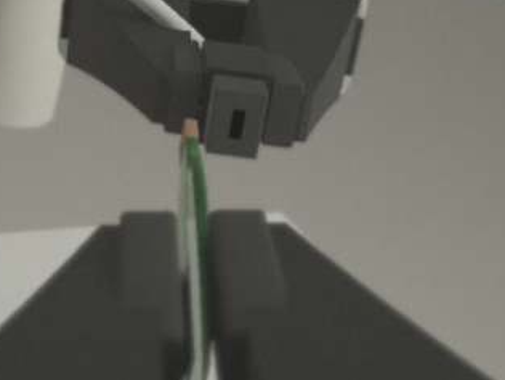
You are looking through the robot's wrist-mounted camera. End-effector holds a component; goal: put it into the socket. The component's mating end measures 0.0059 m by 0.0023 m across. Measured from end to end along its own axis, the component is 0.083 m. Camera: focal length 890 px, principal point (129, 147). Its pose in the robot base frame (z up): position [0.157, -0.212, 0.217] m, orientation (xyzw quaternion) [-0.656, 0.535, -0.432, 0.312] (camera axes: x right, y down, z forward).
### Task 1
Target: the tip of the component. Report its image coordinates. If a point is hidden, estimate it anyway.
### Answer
(187, 133)
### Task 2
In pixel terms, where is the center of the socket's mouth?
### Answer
(237, 124)
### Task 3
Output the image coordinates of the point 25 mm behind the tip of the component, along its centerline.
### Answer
(190, 179)
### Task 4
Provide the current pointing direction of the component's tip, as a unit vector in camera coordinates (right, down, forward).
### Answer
[0.05, -0.31, 0.95]
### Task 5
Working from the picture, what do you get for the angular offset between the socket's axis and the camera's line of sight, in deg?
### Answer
19
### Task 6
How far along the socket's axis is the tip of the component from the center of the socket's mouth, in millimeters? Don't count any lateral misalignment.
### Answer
8.7 mm
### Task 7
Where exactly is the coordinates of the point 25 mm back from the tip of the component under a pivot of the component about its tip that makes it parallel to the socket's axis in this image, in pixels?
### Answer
(192, 185)
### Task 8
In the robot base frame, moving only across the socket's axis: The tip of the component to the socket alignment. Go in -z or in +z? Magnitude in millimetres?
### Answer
1.4 mm +z
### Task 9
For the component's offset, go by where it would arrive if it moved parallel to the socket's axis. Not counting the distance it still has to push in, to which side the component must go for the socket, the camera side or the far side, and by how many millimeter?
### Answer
To the far side, 2.8 mm.
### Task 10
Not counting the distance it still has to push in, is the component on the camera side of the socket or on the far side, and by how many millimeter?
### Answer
On the camera side, 2.8 mm.
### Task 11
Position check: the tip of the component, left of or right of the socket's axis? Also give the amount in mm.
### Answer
9.6 mm left
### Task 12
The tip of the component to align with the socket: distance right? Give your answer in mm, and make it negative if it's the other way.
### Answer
9.6
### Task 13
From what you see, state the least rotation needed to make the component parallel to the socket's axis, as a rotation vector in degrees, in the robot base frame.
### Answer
[0, -2, 1]
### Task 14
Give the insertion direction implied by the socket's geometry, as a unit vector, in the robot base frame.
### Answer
[1.00, 0.00, -0.09]
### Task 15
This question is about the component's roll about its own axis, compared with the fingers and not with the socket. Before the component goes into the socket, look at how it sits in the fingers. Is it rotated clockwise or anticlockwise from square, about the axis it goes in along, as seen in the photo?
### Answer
It's rotated clockwise from square.
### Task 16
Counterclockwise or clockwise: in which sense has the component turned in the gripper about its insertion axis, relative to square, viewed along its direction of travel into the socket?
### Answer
Clockwise
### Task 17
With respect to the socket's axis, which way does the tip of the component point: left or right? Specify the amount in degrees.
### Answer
0 degrees
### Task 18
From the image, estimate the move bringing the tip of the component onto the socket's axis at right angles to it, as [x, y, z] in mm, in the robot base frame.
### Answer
[0.1, -9.9, 1.4]
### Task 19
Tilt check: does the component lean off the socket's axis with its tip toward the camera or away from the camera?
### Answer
Away
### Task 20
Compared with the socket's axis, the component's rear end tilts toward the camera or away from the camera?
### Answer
Toward
